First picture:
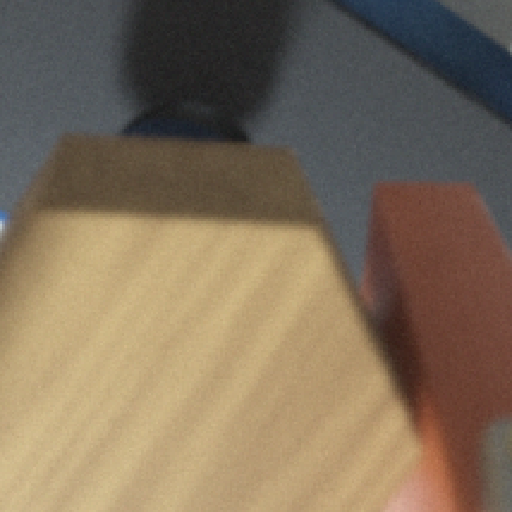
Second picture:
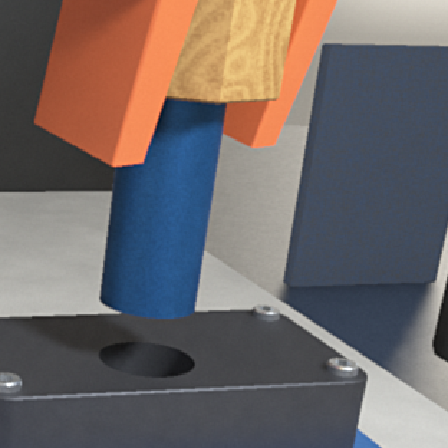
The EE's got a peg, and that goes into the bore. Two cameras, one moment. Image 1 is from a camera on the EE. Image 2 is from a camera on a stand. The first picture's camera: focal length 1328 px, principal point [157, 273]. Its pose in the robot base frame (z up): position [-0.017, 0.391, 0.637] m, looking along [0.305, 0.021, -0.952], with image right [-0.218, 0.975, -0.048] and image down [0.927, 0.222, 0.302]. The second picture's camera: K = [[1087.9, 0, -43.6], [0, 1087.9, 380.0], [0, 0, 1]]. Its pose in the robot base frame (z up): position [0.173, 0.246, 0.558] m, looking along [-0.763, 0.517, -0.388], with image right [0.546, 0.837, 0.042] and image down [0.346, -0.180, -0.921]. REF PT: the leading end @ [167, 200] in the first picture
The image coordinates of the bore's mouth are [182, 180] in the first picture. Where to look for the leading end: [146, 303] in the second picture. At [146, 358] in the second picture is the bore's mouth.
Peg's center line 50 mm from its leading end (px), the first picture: [164, 357]
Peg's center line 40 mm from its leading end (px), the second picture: [175, 99]
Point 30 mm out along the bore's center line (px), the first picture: [173, 248]
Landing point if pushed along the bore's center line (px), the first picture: [171, 176]
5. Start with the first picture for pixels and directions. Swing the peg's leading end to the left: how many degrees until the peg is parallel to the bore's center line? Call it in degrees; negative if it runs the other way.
-2
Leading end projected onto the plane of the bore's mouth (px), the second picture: [140, 359]
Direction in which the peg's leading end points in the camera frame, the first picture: [0.01, -0.30, 0.95]
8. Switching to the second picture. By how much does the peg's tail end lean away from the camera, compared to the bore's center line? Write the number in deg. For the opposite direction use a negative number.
2
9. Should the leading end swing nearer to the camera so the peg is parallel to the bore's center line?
No
